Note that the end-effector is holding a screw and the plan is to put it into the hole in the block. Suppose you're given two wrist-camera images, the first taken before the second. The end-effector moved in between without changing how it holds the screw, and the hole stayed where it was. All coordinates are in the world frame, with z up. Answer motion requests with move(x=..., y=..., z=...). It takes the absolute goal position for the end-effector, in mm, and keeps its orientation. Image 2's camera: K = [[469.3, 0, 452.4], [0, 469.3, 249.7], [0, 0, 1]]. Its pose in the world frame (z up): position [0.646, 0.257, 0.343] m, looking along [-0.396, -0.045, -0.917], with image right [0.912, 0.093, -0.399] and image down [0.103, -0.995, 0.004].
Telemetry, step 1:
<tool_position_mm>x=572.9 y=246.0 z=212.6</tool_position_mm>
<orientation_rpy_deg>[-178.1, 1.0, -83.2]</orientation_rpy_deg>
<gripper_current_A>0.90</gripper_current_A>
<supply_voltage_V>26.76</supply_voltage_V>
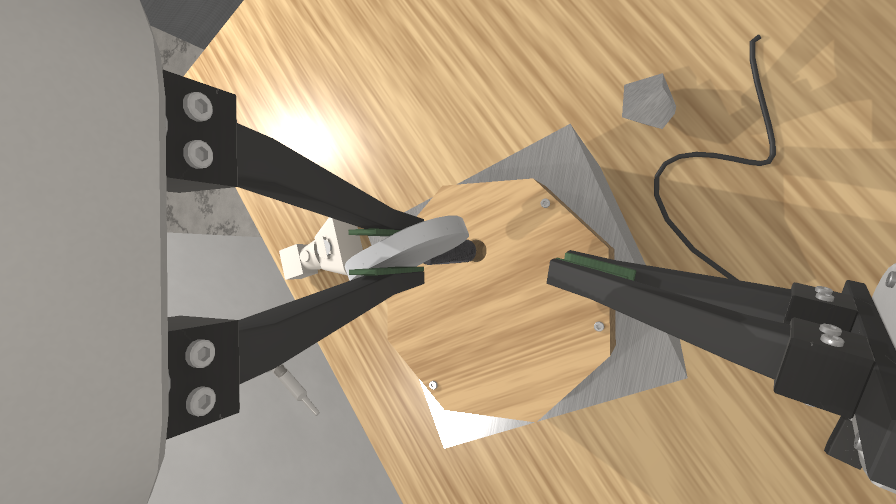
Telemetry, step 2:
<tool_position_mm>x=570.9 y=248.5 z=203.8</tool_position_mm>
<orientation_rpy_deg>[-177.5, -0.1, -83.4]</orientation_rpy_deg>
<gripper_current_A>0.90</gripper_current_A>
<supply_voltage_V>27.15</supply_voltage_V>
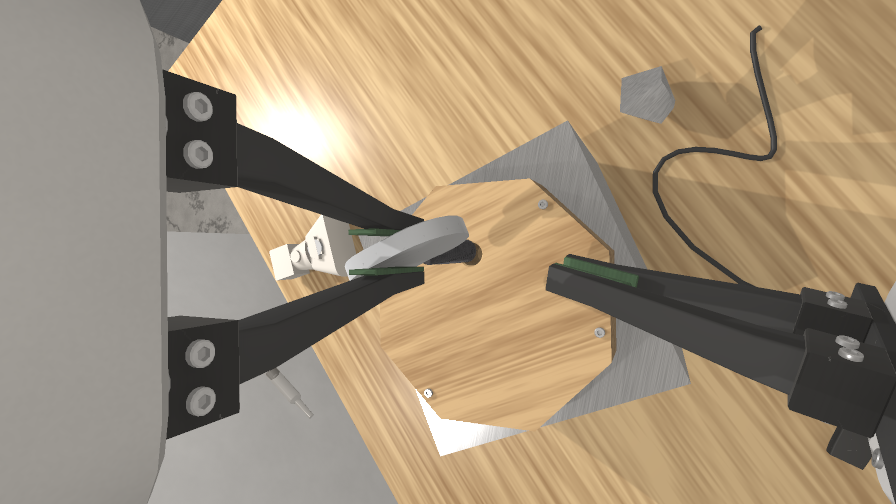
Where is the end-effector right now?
x=570.9 y=248.5 z=203.8
